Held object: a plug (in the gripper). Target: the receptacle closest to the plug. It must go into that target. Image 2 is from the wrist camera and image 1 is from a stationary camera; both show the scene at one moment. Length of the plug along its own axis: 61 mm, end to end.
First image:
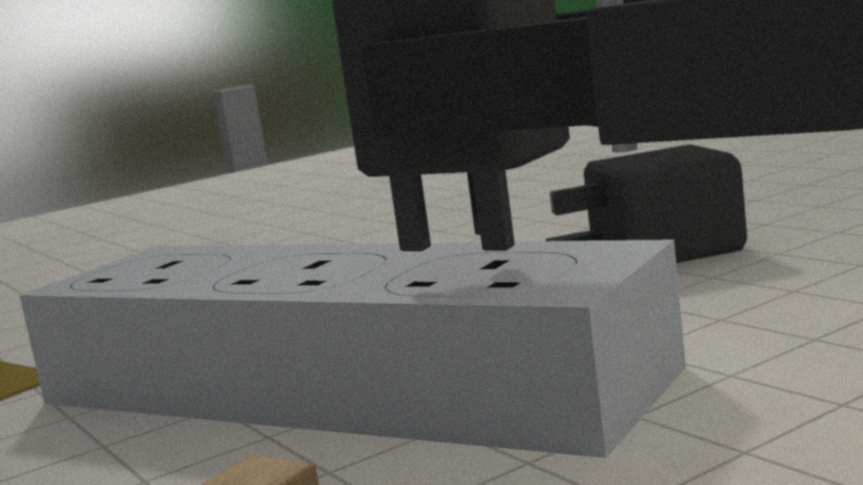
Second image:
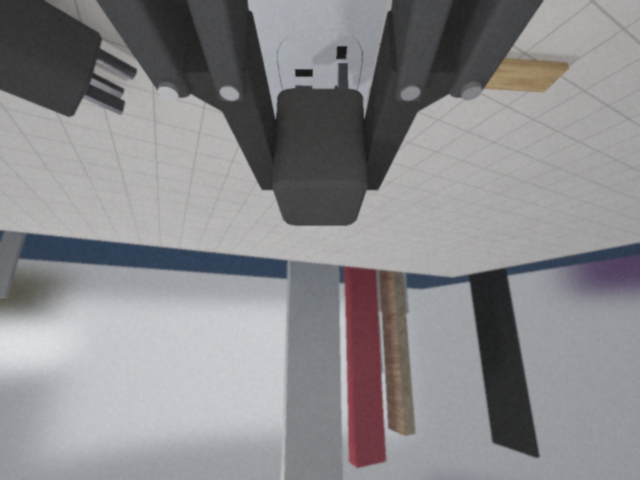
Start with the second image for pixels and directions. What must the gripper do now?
It's lined up and straight, so guide it straight in.
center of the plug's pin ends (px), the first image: (475, 239)
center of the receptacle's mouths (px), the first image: (480, 273)
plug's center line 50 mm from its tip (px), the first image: (447, 26)
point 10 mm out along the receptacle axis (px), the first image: (475, 232)
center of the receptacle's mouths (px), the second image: (319, 73)
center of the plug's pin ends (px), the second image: (320, 87)
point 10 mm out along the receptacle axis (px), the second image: (319, 90)
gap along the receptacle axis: 8.4 mm
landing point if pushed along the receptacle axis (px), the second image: (320, 73)
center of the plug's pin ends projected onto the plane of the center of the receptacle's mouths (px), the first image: (480, 273)

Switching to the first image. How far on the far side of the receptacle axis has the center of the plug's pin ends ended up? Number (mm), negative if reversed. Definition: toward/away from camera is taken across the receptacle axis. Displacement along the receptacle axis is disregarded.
-0.2

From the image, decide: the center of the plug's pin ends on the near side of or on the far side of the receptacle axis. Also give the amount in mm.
near side, 0.2 mm
